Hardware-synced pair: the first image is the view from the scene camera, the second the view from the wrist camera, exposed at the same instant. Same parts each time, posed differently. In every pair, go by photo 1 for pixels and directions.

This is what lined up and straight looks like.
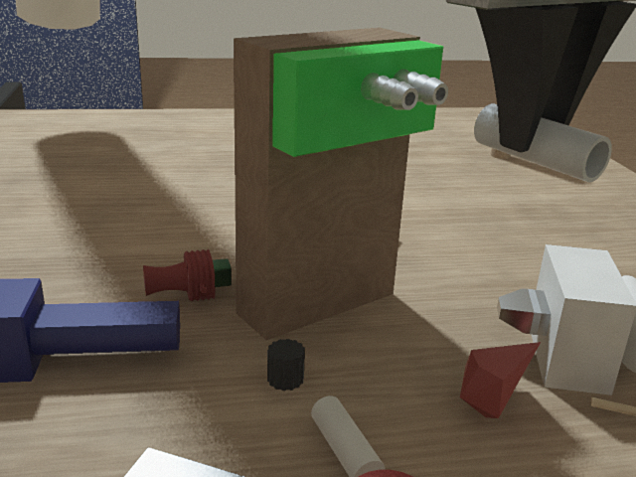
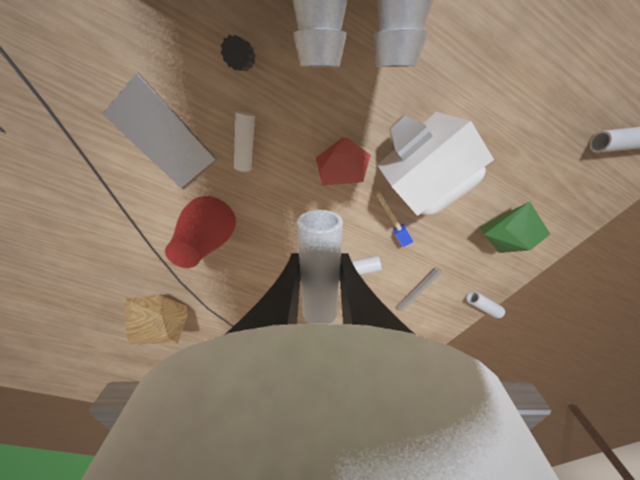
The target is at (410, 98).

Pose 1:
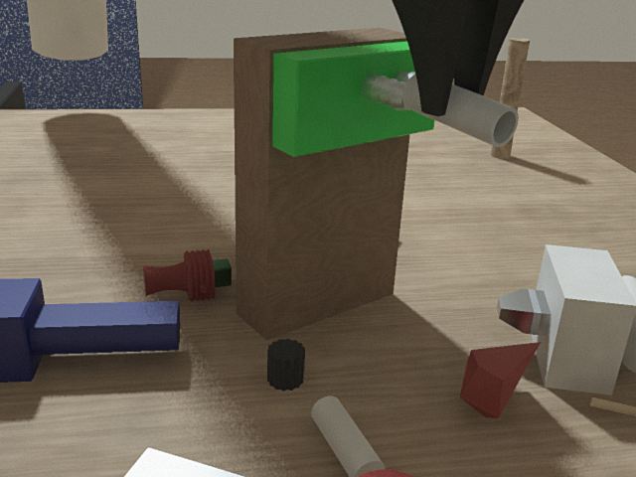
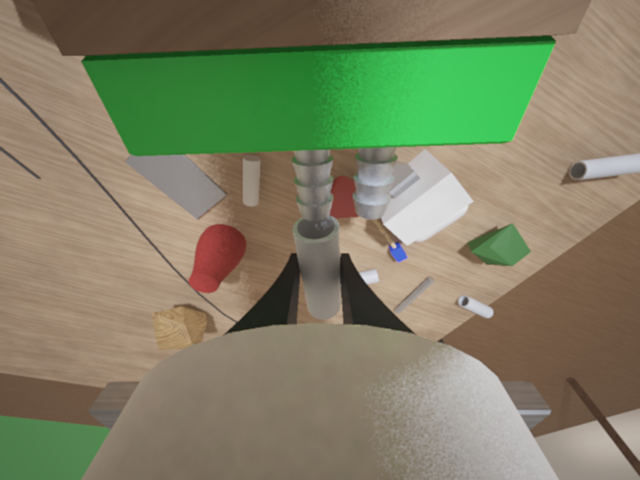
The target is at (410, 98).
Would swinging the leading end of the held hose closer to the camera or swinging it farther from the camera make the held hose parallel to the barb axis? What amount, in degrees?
3 deg farther

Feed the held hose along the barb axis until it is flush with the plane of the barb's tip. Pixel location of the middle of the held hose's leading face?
(411, 89)

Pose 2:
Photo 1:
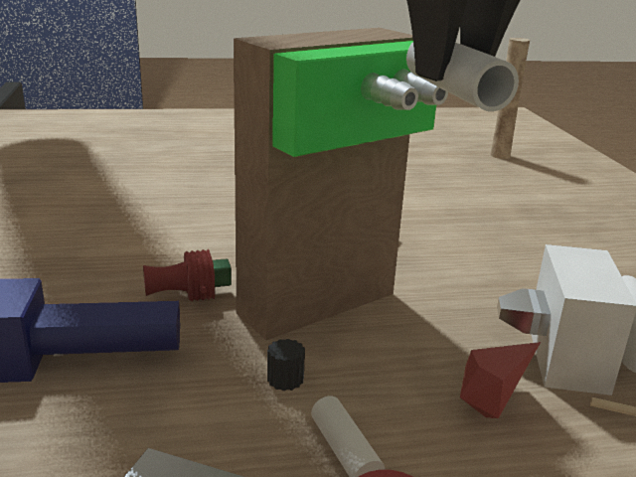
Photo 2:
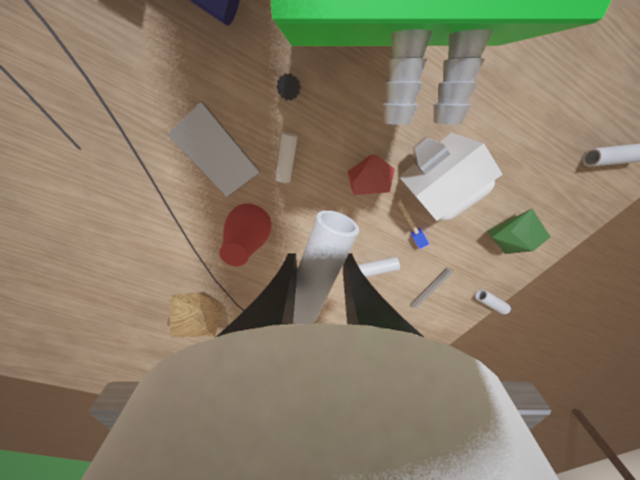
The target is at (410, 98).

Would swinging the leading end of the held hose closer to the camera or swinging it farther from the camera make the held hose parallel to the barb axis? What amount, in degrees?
17 deg closer

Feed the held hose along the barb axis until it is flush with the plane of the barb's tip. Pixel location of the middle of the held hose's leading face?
(374, 42)

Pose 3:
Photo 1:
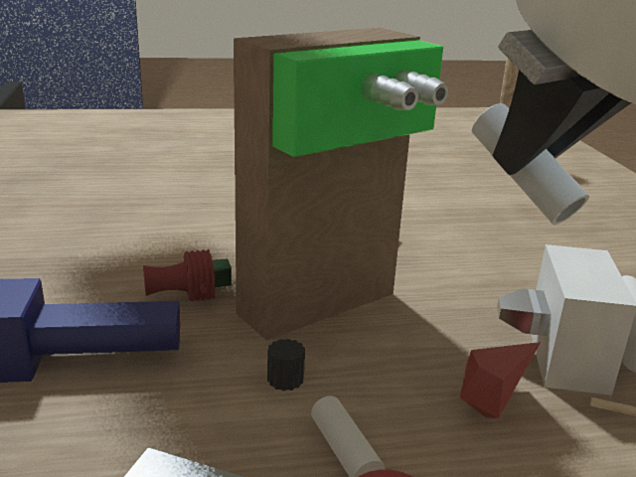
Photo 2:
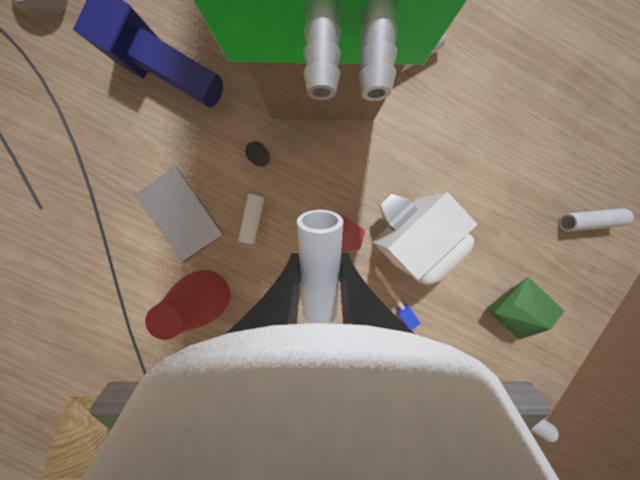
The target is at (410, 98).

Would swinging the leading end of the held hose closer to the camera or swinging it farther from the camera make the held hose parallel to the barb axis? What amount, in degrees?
11 deg farther

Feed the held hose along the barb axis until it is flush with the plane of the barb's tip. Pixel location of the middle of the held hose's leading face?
(410, 94)

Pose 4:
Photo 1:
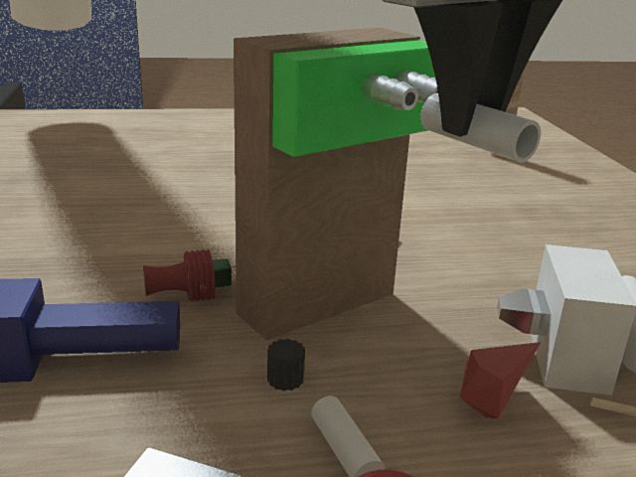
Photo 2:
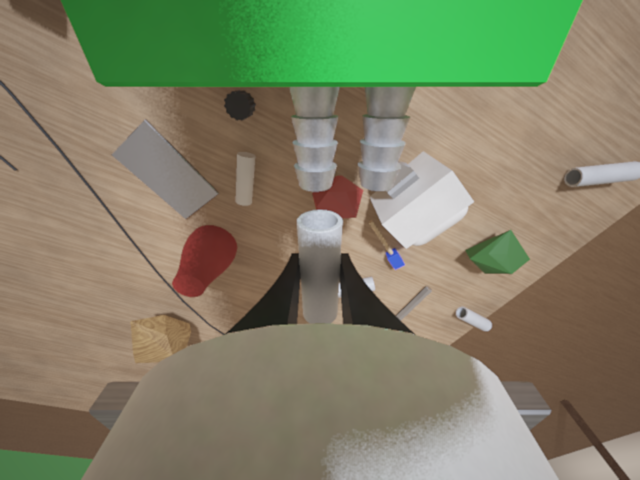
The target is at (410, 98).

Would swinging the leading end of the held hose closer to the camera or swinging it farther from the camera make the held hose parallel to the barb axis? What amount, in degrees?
0 deg

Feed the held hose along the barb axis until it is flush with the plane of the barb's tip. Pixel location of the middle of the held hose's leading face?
(411, 104)

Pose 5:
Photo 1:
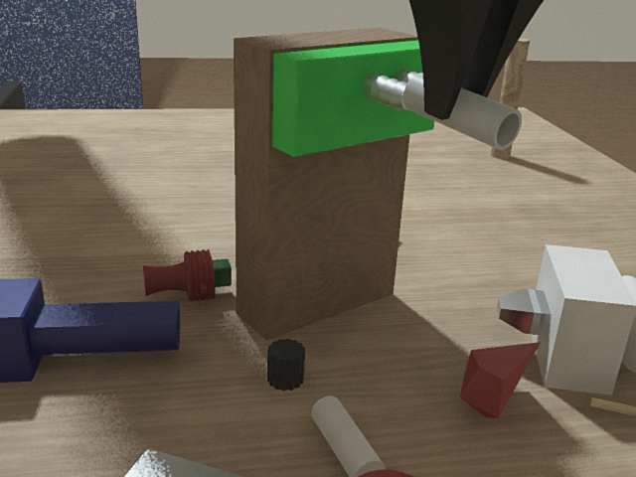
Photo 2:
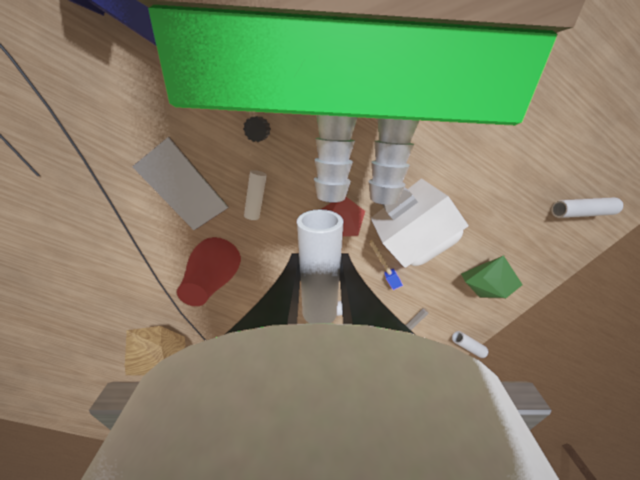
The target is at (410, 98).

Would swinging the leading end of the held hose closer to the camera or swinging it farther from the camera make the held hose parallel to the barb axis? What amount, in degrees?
4 deg farther

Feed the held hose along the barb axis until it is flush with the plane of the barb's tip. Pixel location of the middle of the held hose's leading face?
(405, 88)
